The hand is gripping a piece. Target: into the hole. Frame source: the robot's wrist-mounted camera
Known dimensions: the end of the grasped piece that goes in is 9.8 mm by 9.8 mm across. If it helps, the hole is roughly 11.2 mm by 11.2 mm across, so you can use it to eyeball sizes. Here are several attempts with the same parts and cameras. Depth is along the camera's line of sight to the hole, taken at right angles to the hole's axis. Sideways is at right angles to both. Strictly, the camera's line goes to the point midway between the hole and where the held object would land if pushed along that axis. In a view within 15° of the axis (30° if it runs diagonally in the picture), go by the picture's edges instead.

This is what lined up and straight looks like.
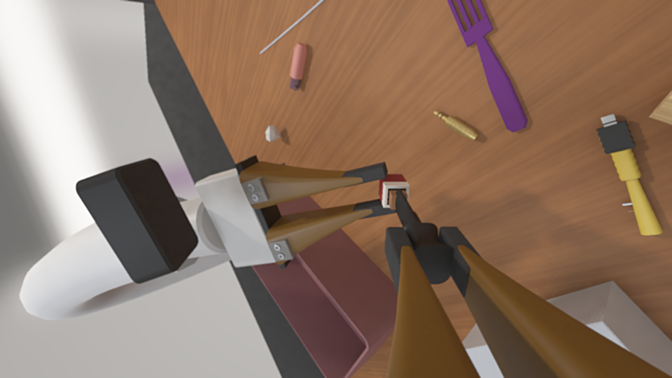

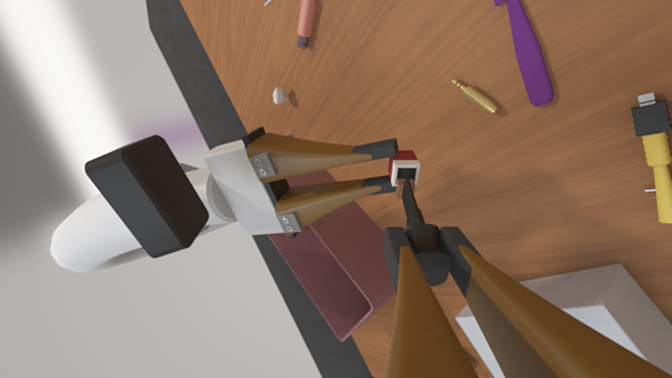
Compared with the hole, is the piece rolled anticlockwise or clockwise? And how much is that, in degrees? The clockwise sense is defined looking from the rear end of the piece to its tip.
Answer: 0 degrees
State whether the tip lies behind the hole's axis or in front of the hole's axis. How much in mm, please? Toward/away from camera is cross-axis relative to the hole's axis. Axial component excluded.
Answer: 4.5 mm behind
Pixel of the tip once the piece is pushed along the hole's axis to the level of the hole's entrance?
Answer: (403, 183)
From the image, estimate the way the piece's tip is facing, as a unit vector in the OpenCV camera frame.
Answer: [0.07, -0.52, 0.85]
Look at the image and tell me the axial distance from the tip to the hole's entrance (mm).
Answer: 2.6
